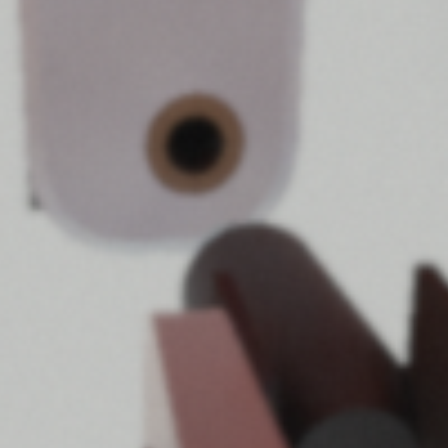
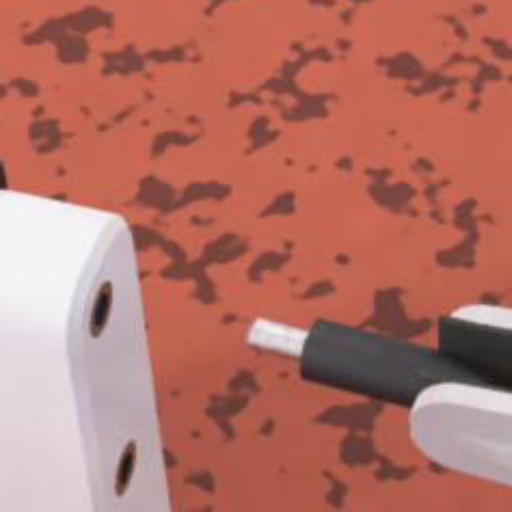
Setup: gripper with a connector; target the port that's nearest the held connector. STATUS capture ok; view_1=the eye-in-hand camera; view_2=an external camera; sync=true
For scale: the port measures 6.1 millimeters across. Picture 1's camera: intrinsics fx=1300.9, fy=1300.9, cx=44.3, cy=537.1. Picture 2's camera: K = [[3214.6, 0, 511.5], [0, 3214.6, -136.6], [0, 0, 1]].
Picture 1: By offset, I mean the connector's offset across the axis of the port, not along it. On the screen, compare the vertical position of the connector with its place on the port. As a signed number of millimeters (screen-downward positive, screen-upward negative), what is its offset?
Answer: +3.2 mm
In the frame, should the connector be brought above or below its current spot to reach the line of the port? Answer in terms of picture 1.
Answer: Above
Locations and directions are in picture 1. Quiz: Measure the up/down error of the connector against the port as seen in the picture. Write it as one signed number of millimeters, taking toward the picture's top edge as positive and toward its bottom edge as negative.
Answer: -3.2 mm
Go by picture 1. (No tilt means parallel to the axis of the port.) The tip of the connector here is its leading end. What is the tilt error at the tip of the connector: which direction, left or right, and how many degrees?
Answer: Left, 3°
